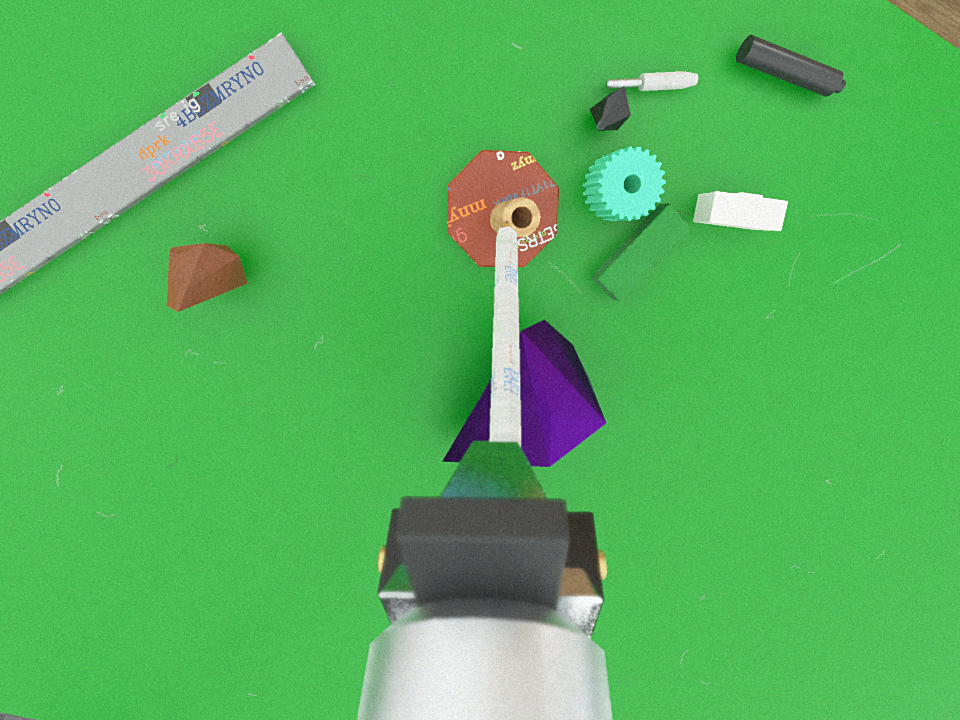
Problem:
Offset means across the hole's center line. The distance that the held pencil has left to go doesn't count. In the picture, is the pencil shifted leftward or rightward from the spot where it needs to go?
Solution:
It's shifted leftward.
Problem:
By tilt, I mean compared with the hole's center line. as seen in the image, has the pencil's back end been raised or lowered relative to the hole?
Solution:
it's been lowered.
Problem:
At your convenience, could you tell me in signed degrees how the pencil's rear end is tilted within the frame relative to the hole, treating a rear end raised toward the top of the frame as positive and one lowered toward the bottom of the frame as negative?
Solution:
-30°
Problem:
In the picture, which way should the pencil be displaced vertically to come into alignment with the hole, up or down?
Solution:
Up
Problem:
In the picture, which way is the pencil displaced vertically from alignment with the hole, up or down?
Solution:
Down
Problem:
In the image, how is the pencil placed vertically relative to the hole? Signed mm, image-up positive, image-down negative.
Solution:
-1.9 mm
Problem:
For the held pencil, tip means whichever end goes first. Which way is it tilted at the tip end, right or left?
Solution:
right
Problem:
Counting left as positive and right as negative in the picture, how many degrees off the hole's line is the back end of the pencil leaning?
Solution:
9°
